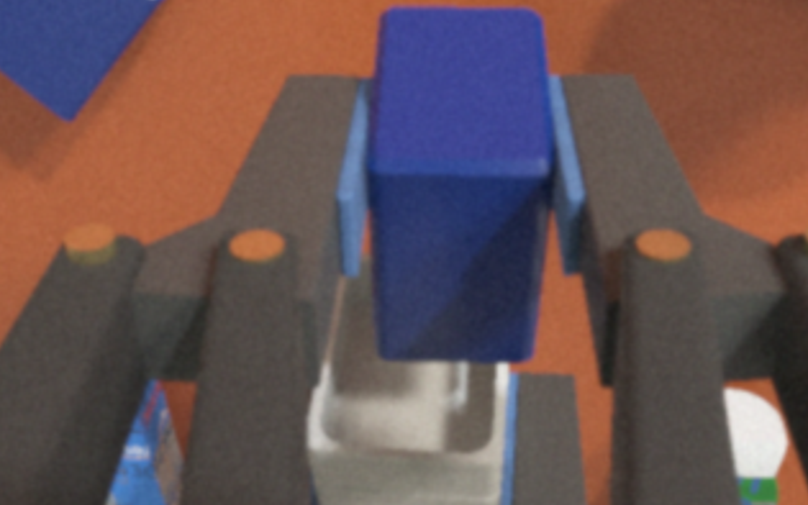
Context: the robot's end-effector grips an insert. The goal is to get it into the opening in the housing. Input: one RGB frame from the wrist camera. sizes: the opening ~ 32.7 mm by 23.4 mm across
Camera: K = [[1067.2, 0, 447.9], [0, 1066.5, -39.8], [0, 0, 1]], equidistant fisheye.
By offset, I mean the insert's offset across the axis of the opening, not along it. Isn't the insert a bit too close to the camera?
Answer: No
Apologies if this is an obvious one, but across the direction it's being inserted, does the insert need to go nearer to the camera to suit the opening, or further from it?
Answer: nearer
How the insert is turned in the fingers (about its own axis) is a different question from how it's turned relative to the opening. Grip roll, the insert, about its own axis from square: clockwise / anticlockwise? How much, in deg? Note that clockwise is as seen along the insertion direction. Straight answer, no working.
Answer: 0°
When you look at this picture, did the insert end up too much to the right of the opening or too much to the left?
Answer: right
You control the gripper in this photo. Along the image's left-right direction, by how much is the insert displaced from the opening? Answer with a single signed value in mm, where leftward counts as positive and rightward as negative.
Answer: -5.7 mm
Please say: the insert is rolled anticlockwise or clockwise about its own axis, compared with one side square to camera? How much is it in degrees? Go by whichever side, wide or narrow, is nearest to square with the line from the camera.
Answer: anticlockwise, 1°
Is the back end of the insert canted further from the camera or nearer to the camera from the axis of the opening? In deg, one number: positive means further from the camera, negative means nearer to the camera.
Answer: 1
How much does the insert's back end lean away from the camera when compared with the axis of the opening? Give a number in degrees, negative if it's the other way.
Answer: 1
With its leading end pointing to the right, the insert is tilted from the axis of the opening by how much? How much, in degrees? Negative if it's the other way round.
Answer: -1
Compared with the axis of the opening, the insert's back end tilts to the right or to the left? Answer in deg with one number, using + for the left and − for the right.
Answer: -1
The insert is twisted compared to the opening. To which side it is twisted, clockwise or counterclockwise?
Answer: Counterclockwise
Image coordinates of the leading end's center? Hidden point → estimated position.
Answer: [455, 280]
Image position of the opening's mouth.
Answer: [415, 350]
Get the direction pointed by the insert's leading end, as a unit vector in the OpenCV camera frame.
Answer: [-0.02, 0.84, 0.55]
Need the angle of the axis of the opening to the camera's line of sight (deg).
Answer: 35°
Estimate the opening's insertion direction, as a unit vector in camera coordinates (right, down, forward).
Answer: [0.00, 0.83, 0.56]
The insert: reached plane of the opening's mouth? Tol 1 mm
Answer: no
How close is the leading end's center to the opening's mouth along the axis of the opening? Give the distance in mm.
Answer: 9.7 mm
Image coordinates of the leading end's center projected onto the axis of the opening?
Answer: [414, 310]
